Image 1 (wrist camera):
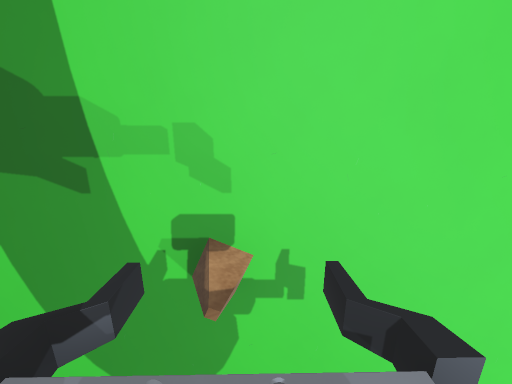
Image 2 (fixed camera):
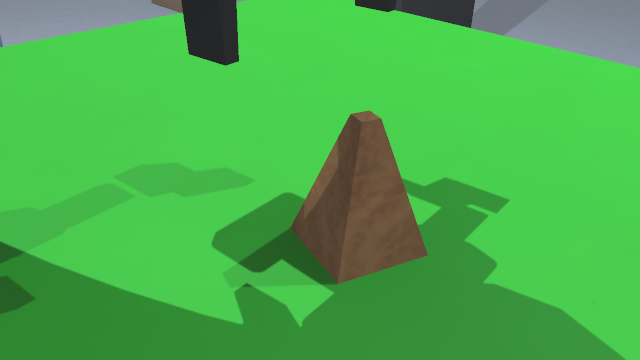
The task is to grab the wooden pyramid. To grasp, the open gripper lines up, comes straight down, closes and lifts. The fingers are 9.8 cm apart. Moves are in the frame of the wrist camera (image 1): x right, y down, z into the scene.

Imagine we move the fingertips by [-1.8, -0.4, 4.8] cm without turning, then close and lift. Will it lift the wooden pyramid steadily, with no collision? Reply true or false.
false

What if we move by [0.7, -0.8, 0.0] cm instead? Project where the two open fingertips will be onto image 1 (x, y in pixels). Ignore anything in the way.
[156, 264] and [338, 262]

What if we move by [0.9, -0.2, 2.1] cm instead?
[171, 263] and [328, 262]

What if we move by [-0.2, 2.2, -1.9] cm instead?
[117, 341] and [330, 338]

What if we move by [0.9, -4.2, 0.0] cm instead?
[158, 200] and [340, 199]

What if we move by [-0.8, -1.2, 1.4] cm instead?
[140, 249] and [304, 248]

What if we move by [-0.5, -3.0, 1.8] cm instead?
[148, 218] and [308, 217]

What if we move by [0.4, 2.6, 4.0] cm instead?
[175, 294] and [313, 292]

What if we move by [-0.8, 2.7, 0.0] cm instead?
[128, 327] and [310, 325]
